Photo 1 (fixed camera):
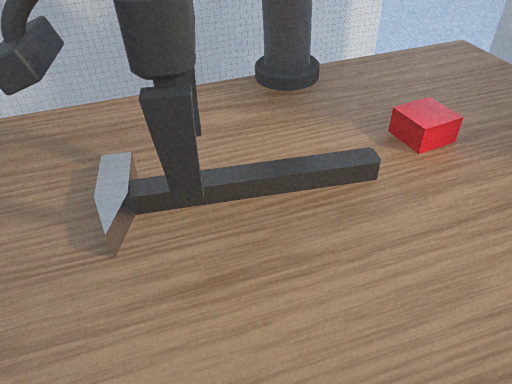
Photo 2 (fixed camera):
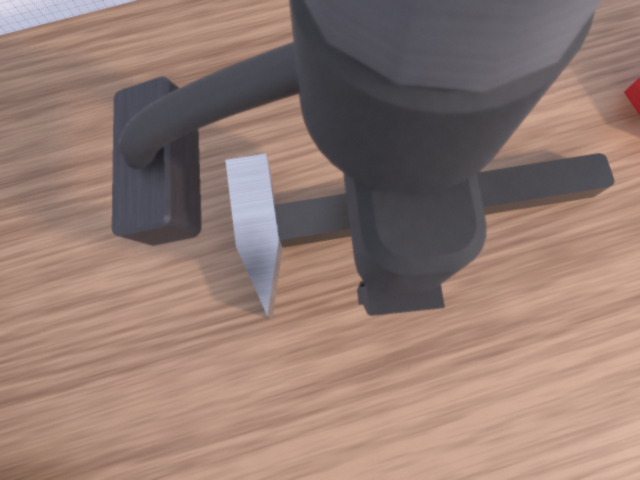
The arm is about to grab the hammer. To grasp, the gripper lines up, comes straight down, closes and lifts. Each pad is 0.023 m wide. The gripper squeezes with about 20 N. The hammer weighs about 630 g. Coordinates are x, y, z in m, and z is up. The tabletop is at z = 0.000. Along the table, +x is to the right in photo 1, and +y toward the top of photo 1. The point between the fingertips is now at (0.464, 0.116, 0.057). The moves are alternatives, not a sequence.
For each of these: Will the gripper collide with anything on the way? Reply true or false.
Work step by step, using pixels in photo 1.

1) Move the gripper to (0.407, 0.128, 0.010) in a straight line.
Path of the gripper's tip: (188, 162) to (134, 198)
Height above the table: 0.057 m to 0.010 m
After 0.065 m, a finger hits the hammer at (130, 159).
Answer: true

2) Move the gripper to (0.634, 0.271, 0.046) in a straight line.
Path of the gripper's tip: (188, 162) to (358, 83)
Height above the table: 0.057 m to 0.046 m
Nothing is in the way.
Answer: false

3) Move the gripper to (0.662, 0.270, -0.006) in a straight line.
Path of the gripper's tip: (188, 162) to (377, 123)
Height above the table: 0.057 m to -0.006 m
After 0.148 m, a finger hits the hammer at (310, 159).
Answer: true

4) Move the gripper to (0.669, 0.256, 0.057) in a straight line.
Path of the gripper's tip: (188, 162) to (395, 78)
Height above the table: 0.057 m to 0.057 m
Nothing is in the way.
Answer: false

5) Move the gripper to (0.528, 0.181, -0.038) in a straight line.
Path of the gripper's tip: (188, 162) to (266, 196)
Height above the table: 0.057 m to -0.038 m
After 0.079 m, a finger hits the table at (226, 163).
Answer: true
